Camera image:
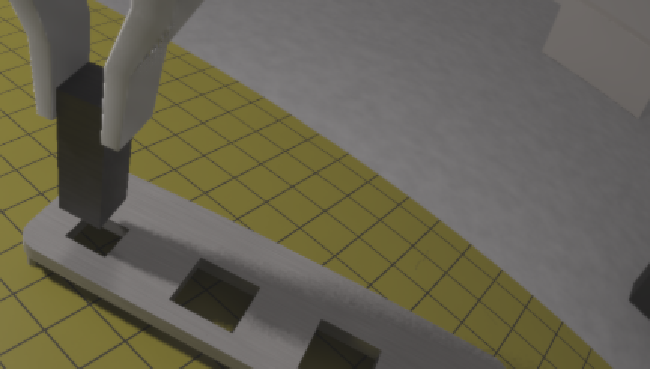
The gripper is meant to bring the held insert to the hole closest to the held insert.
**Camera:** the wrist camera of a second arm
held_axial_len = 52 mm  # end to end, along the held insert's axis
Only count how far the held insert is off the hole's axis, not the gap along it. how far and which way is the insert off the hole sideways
2.6 mm left
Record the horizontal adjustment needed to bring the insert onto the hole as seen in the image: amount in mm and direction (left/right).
2.6 mm right
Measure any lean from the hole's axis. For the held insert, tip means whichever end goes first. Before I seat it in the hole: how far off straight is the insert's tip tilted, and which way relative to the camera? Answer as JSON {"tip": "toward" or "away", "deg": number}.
{"tip": "away", "deg": 6}
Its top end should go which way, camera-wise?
Away from the camera.
